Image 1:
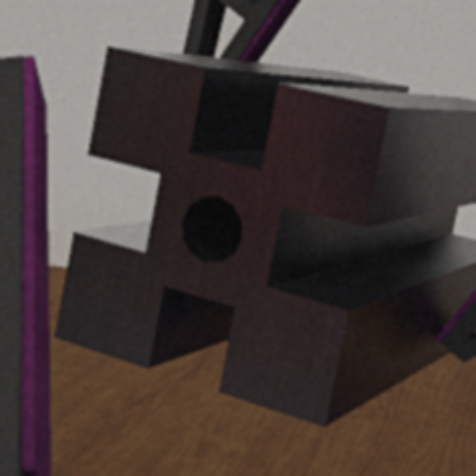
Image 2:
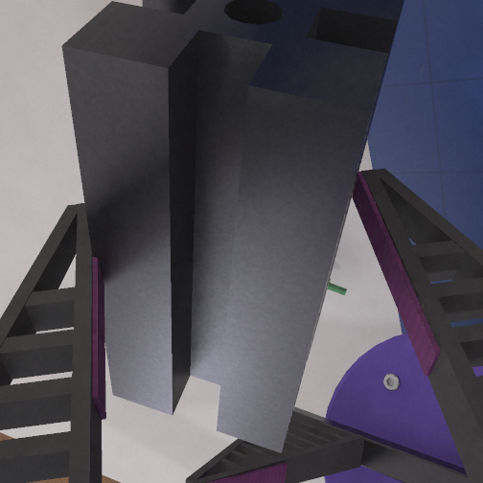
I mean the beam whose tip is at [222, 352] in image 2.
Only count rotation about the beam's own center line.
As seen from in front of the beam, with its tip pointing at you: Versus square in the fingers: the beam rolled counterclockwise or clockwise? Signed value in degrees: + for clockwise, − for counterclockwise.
-27
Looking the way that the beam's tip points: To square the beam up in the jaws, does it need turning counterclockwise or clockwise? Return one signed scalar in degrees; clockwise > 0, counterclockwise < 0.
-27
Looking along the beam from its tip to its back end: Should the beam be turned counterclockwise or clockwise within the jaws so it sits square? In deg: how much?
27 deg clockwise
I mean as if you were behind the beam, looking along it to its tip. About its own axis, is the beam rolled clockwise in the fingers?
Yes
